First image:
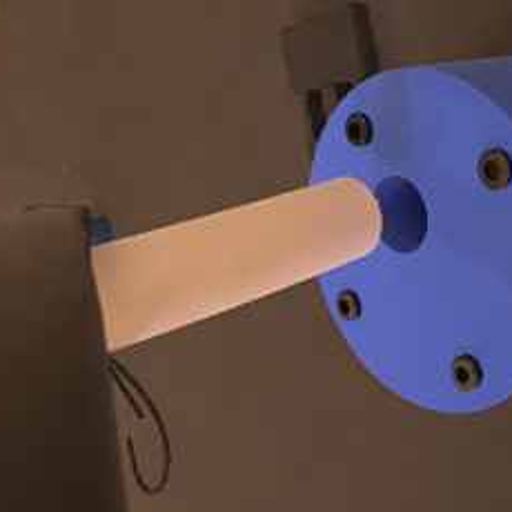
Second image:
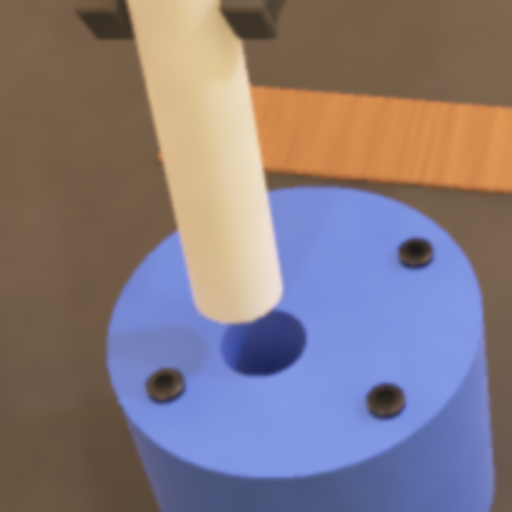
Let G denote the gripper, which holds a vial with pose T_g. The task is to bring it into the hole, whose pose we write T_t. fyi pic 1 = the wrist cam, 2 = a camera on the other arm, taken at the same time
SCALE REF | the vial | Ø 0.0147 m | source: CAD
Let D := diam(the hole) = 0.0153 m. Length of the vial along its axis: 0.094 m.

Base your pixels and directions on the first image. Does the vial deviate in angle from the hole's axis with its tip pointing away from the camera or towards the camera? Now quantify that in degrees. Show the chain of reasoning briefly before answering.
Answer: If it were straight, the vial would be seen about 49° from end-on
It's seen about 44° from end-on
Its back end leans 49 - 44 = 5° towards the camera, so its tip points away from the camera
Answer: Away, 5°

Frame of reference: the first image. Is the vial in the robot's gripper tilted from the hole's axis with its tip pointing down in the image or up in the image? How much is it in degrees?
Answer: Up, 3°

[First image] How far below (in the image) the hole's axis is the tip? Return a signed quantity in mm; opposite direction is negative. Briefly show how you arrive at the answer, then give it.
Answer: Tip at (353, 215), hole at (398, 214)
Gap along the axis ≈ 12.2 mm
Pushed straight in, it lands at (399, 203)
Its miss has a component of 11.1 px up in the image
Scale that way ≈ 5.24 px/mm
Offset = 11.1 / 5.24 = 2.1 mm
Answer: -2.1

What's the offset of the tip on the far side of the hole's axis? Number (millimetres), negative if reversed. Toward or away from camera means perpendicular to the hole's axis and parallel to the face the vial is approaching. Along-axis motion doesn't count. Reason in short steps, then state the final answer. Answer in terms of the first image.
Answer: The first image: tip at (353, 215), hole at (398, 214)
The second image: tip at (238, 296), hole at (263, 342)
Let g be the gap along the axis, d the offset away from the first image's camera, and s the offset downward in the first image
s ≈ -2.1 mm
In the first image it looks 8.0 mm out along the axis: 0.72 g + 0.7 d + 0.01 s = 8.0
In the second image it looks 8.5 mm out along the axis: 0.64 g - 0.76 d + 0.05 s = 8.5
Solving: g = 12.2 mm, d = -1.1 mm
Answer: -1.1
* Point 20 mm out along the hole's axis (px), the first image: (320, 237)
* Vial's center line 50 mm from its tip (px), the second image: (190, 49)
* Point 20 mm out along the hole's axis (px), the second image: (245, 267)
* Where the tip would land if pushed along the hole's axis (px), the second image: (250, 341)

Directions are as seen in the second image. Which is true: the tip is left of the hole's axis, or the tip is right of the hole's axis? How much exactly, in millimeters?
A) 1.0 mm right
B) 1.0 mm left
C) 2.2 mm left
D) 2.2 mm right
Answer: C

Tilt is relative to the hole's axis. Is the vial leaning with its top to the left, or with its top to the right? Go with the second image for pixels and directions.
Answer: Top to the right

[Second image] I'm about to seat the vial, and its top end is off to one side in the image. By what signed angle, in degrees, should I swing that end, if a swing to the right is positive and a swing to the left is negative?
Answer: -2°
